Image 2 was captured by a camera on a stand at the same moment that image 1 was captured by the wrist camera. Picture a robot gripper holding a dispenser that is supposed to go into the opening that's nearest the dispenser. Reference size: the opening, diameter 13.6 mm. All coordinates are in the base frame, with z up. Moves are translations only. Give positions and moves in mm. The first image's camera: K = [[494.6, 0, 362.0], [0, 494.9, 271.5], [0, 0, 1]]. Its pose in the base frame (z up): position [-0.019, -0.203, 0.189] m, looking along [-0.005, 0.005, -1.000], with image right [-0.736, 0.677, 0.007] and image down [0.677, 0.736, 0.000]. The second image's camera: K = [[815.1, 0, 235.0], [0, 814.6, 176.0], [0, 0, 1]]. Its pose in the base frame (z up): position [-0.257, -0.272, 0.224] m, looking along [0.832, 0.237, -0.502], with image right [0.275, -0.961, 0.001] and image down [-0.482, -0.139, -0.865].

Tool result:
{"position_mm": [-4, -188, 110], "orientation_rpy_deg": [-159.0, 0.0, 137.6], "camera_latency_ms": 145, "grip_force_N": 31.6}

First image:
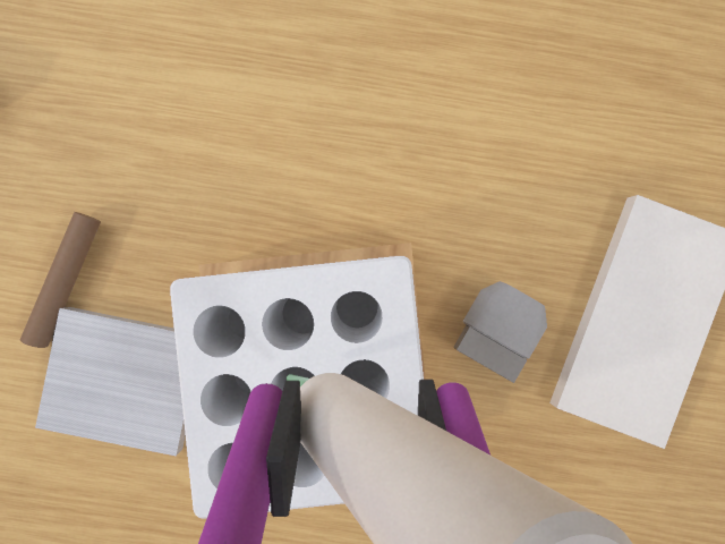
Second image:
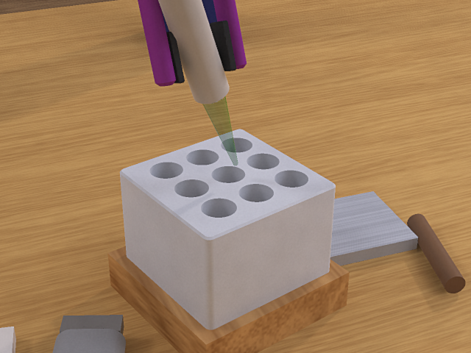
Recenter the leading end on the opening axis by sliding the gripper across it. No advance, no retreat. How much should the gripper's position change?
[3, 4, 0]
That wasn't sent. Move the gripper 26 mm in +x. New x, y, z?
[22, -188, 110]
